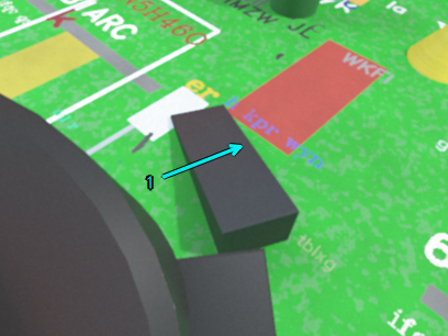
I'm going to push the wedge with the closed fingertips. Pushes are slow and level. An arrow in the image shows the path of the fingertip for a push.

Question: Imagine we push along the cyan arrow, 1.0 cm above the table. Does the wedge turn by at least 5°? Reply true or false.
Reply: true

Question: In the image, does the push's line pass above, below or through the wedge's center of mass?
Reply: Above it

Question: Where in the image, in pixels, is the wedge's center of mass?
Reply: (231, 180)

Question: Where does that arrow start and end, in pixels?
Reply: From (163, 176) to (240, 146)
